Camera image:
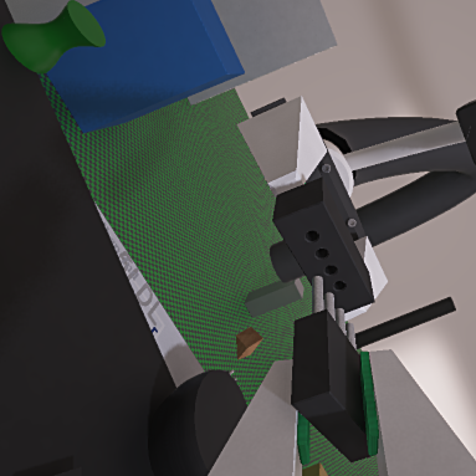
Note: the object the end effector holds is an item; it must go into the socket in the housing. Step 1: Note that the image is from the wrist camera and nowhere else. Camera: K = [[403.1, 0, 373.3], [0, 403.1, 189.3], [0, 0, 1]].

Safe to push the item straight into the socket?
Not yet. Tilt the item's back end 6.2° toward the viewer, pivoting on its leading end. Shift the item 1.8 mm to the left and 0.9 mm toward the viewer. Then push it straight in.
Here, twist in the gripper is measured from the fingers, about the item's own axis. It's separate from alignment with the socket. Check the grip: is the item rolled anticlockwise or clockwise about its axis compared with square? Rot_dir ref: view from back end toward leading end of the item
anticlockwise
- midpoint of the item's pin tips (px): (334, 304)
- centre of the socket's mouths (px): (326, 262)
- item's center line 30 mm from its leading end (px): (339, 399)
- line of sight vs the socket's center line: 37.8°
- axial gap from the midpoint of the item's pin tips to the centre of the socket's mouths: 19.6 mm
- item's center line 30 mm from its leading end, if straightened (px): (339, 391)
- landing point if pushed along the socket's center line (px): (331, 264)
